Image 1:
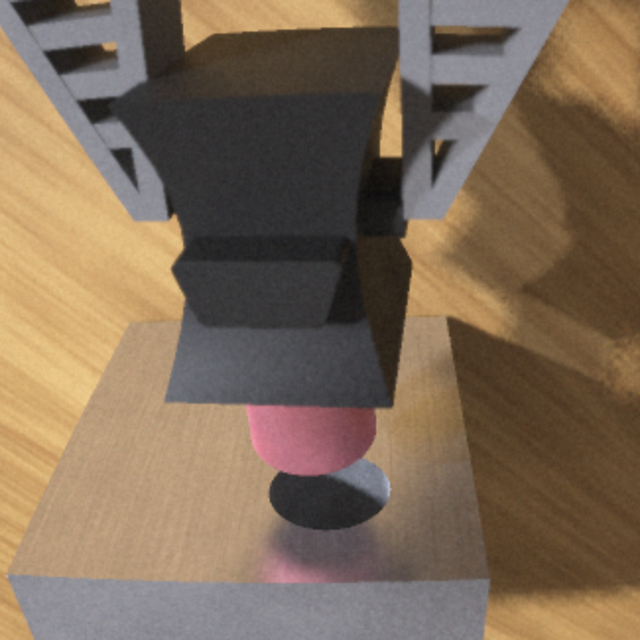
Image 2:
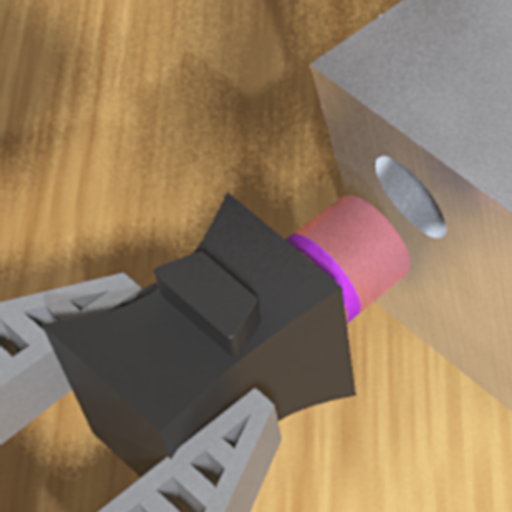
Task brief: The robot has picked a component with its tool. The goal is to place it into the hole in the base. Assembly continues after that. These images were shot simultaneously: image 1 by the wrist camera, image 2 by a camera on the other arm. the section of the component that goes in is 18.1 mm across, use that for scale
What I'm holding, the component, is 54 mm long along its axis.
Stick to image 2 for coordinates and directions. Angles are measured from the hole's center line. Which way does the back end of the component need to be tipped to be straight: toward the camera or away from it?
The back end needs to be tipped away from the camera.
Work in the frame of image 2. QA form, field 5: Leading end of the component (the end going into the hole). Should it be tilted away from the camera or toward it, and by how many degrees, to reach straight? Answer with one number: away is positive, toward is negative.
-3.0°
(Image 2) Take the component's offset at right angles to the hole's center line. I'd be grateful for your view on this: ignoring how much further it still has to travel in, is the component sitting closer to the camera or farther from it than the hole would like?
closer
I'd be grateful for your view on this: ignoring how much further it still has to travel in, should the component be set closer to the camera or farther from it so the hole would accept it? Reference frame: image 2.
farther
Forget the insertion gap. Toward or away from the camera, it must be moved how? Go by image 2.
Away from the camera
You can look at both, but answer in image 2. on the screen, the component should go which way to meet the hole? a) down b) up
b
